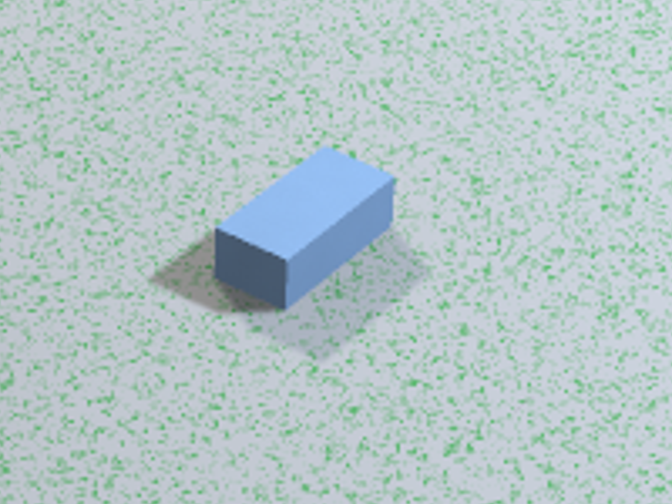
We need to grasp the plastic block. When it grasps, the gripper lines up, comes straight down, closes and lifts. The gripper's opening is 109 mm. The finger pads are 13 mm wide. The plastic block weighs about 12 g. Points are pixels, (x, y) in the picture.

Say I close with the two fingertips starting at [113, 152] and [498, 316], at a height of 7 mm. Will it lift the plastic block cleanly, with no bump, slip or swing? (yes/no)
yes
